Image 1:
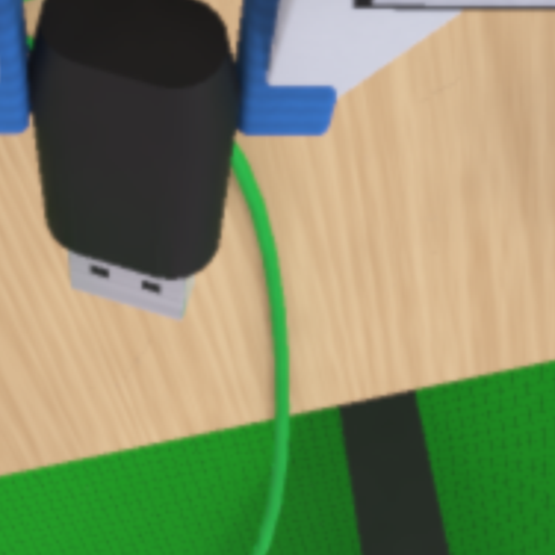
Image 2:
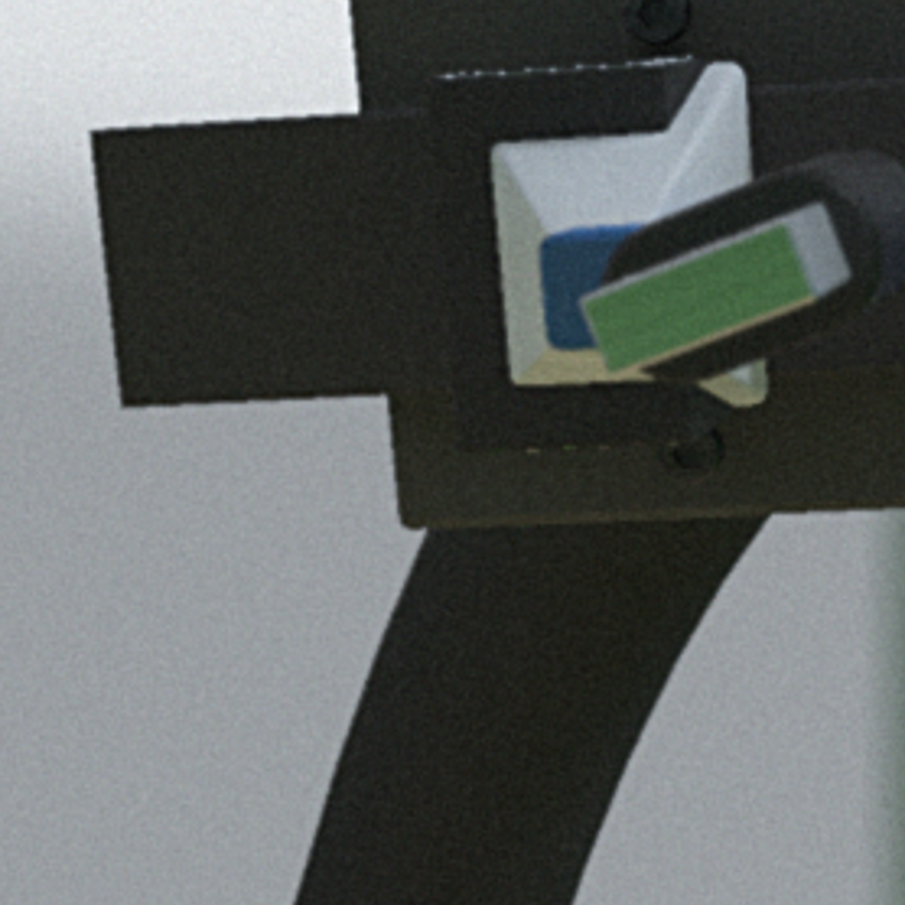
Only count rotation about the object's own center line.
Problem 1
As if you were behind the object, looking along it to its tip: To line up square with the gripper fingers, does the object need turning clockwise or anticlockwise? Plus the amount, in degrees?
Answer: Anticlockwise, 17.7°

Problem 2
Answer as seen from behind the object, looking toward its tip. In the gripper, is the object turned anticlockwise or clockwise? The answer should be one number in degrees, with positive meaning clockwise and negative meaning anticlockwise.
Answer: +17.7

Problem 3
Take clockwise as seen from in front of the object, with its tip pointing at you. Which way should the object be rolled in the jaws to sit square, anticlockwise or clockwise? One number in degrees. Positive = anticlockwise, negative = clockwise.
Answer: -17.7

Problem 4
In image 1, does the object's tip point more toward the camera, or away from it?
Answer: Away
